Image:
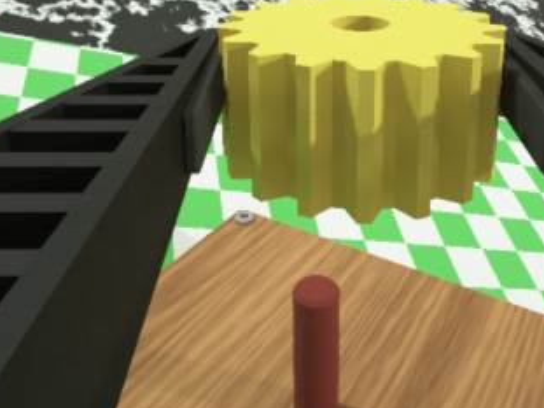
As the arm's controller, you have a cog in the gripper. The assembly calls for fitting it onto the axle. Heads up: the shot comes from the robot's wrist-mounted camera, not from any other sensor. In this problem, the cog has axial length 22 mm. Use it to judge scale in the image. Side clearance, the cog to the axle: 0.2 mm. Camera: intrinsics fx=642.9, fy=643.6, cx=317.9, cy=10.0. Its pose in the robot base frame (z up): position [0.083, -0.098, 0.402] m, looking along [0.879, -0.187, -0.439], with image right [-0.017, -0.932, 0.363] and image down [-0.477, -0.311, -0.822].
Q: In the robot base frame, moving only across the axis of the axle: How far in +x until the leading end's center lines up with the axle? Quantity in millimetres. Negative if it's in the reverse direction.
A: 9
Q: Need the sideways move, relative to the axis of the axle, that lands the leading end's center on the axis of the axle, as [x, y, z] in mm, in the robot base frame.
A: [9.5, 5.7, -4.7]
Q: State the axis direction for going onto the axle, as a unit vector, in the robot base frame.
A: [-0.24, -0.35, -0.91]
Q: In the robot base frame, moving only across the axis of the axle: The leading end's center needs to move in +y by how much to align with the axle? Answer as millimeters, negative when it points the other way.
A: 6
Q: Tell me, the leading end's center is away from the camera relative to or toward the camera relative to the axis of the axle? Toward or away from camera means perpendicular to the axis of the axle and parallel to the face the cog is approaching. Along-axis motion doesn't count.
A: toward
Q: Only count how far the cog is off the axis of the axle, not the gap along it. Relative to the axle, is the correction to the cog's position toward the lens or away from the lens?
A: Away from the lens
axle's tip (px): (316, 287)
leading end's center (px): (357, 148)
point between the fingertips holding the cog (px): (355, 50)
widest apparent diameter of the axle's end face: 39 px
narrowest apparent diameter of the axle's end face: 26 px
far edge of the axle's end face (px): (316, 274)
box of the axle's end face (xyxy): [296, 274, 335, 301]
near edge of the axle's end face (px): (315, 301)
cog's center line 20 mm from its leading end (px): (359, 35)
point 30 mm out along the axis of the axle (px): (316, 149)
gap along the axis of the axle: 35 mm
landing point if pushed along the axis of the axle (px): (354, 322)
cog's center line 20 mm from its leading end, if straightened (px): (359, 35)
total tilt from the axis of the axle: 1 degree
